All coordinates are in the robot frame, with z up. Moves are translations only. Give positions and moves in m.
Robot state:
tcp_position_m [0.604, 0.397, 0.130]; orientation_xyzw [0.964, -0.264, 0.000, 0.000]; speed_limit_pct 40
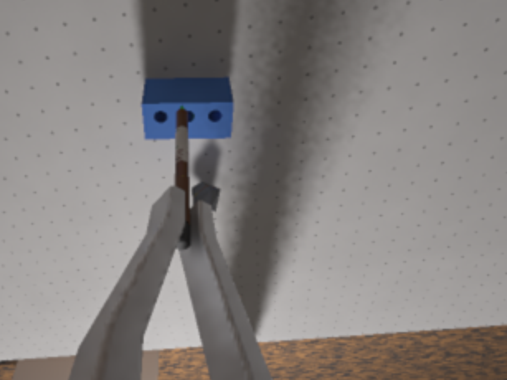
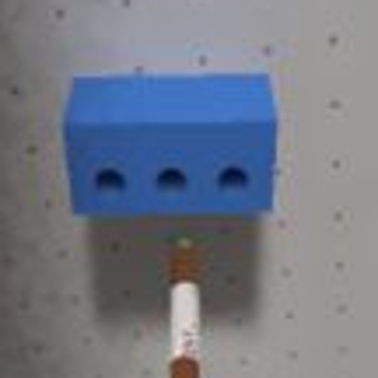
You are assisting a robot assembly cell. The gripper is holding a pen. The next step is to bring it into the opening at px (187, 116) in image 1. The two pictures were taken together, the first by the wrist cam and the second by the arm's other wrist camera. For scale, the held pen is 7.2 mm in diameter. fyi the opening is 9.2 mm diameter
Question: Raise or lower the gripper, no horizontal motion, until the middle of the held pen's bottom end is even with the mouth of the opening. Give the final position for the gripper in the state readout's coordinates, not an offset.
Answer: [0.604, 0.397, 0.121]
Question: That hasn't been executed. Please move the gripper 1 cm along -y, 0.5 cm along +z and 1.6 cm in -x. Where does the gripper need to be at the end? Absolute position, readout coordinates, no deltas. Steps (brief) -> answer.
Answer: Now at [0.604, 0.397, 0.130]
Move by [-0.016, -0.010, 0.005]
x: 0.604 - 0.016 = 0.588
y: 0.397 - 0.010 = 0.387
z: 0.130 + 0.005 = 0.135
Answer: [0.588, 0.387, 0.135]
